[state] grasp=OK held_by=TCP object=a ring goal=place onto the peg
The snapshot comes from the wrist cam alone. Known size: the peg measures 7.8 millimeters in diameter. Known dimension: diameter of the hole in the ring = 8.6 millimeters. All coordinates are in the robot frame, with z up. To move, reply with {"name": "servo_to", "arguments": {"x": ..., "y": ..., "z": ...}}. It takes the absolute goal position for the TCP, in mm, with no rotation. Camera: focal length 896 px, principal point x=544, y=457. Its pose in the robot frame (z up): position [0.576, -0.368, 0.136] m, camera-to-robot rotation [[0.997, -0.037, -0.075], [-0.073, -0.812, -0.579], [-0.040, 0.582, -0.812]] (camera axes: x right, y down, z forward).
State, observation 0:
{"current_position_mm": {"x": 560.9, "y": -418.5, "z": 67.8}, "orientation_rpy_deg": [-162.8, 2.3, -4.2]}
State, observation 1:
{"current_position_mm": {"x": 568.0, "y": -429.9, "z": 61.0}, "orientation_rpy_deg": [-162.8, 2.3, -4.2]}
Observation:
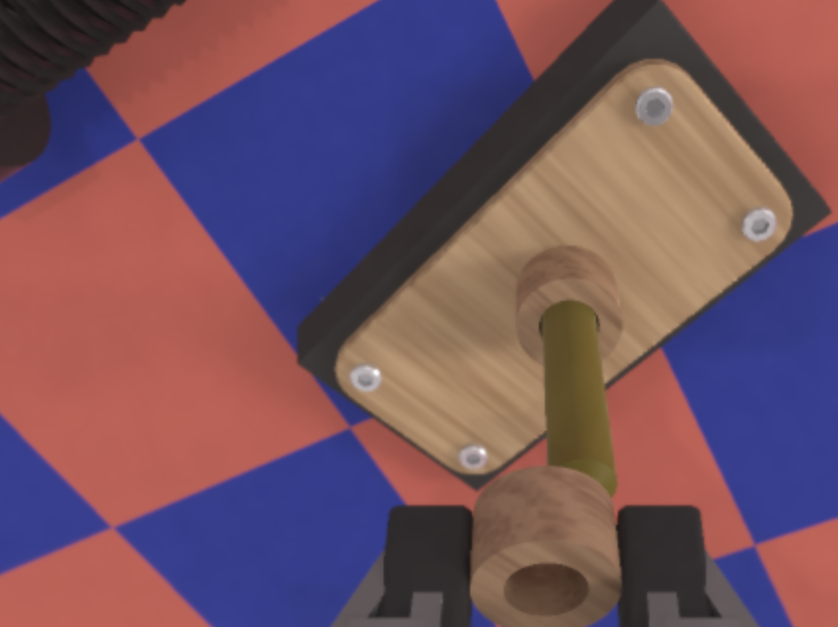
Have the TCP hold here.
{"name": "servo_to", "arguments": {"x": 568.0, "y": -429.9, "z": 61.0}}
